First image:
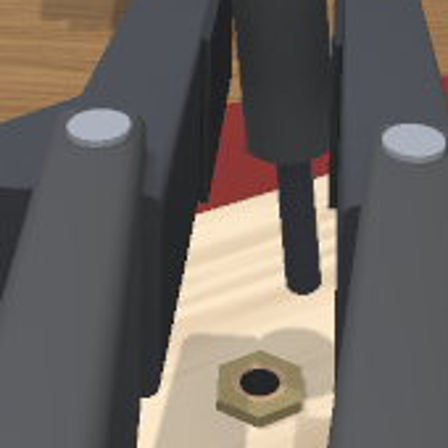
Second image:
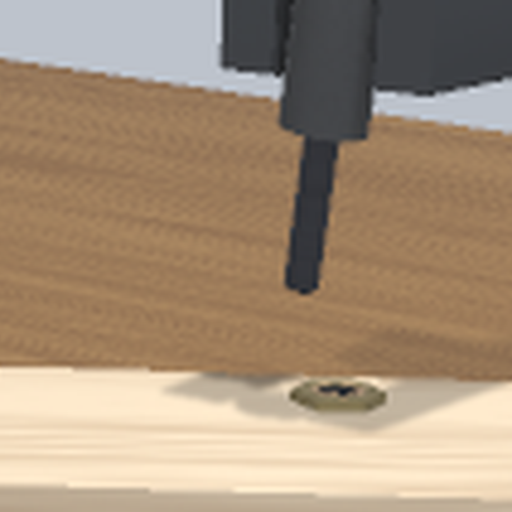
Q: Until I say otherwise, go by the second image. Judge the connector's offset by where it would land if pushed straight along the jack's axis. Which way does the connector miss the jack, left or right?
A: left
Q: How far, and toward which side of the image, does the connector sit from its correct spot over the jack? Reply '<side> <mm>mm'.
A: left 4.8mm
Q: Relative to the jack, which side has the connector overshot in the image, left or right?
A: Left
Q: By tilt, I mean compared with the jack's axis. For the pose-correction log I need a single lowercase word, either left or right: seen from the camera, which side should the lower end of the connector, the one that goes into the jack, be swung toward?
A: right
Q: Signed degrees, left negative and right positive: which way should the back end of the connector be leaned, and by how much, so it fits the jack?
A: -5°
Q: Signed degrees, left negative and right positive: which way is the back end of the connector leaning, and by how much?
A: +5°
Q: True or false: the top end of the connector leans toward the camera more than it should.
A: True
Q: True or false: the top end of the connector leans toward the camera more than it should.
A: True
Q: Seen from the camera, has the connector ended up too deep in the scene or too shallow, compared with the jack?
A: Too deep
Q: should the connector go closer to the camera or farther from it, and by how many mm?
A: closer to the camera, 0.7 mm
